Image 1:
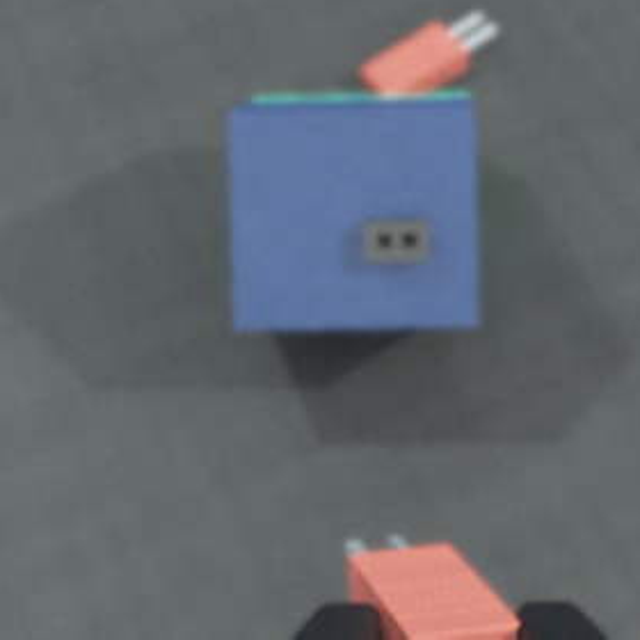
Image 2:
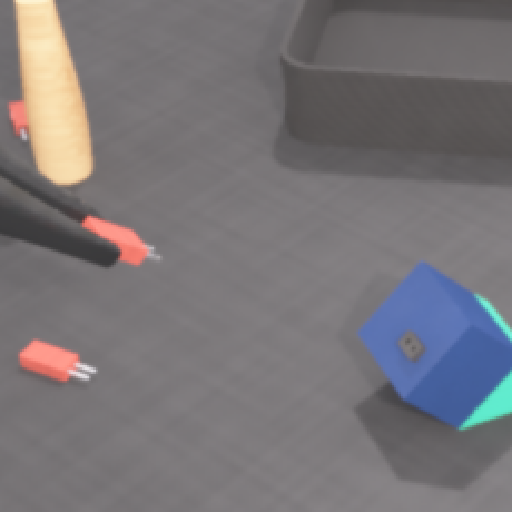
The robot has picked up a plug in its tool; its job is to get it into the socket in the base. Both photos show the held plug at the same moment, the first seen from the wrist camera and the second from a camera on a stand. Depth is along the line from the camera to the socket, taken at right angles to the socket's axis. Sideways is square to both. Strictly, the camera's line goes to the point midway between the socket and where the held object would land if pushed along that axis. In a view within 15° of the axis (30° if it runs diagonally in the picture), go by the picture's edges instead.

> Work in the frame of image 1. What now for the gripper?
Swing the plug's back end 17 degrees left, pivoting on its tip. Shift the plug 12.8 mm up in the image. Then push it straight in.
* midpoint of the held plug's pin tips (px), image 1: (373, 544)
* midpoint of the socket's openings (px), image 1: (396, 241)
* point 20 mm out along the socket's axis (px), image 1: (393, 263)
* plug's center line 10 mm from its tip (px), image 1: (406, 587)
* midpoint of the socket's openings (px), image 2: (409, 344)
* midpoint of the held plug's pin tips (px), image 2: (155, 254)
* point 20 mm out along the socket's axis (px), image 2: (365, 319)
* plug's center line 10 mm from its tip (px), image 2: (130, 246)
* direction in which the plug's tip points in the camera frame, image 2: [0.45, 0.16, 0.88]
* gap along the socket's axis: 89.5 mm
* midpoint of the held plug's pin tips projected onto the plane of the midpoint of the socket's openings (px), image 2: (381, 375)
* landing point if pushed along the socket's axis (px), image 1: (396, 335)
